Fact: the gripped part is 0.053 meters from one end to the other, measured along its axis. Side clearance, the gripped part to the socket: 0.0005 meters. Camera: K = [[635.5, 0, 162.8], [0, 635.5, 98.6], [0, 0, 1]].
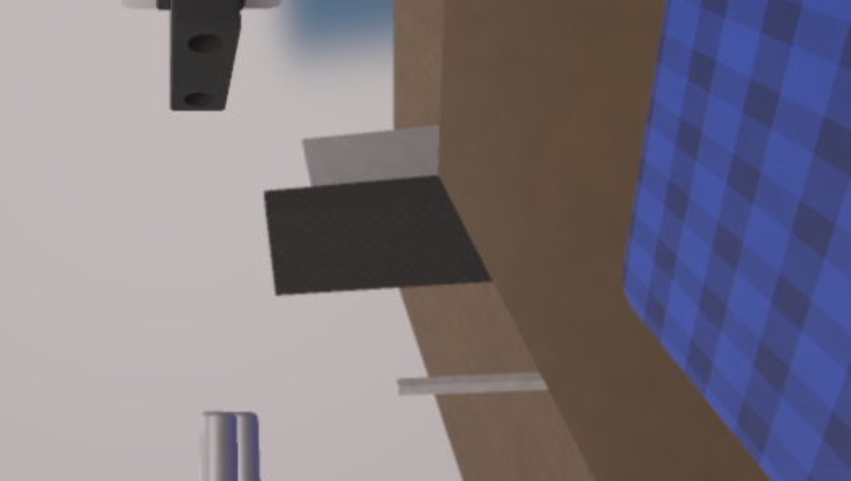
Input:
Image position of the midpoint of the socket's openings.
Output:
(201,73)
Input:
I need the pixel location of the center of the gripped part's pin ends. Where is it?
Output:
(232,411)
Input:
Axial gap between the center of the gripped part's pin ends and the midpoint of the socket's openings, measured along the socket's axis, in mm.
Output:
51 mm
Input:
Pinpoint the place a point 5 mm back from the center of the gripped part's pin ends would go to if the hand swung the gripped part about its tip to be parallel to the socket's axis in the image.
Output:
(233,455)
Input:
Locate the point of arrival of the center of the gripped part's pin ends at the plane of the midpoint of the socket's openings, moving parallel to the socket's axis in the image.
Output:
(217,72)
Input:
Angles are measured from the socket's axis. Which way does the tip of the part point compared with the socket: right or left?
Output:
Right
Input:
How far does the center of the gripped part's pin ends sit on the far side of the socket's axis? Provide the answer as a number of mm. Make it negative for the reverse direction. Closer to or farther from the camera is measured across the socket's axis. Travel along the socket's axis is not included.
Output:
0
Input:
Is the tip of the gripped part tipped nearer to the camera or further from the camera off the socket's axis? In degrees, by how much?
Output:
1° nearer
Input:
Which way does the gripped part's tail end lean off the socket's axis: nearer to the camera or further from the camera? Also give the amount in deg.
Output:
1° further
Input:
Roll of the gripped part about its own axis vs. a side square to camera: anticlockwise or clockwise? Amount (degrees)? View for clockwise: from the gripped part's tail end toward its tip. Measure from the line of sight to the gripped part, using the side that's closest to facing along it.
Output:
9° anticlockwise
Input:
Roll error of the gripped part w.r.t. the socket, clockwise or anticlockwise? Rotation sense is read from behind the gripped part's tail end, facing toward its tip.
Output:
Anticlockwise
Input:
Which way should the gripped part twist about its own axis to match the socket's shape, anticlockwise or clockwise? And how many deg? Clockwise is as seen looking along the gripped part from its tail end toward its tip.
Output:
15° clockwise
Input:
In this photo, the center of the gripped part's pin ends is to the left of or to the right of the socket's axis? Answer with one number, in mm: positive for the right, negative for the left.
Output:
3
